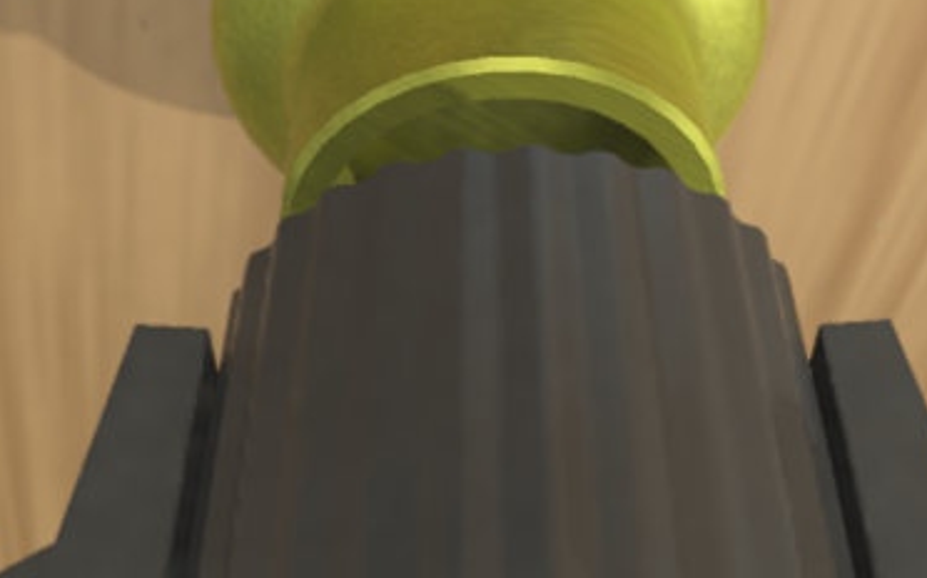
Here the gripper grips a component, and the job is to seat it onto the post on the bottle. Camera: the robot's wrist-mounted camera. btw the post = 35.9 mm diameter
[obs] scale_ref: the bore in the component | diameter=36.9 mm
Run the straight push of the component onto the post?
Yes. It's lined up and straight, so guide it straight on.
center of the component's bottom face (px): (512, 350)
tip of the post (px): (504, 238)
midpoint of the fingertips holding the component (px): (513, 409)
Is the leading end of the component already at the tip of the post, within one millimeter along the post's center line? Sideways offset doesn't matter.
no
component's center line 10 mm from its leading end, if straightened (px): (520, 458)
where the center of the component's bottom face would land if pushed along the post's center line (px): (505, 239)
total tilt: 2.3°
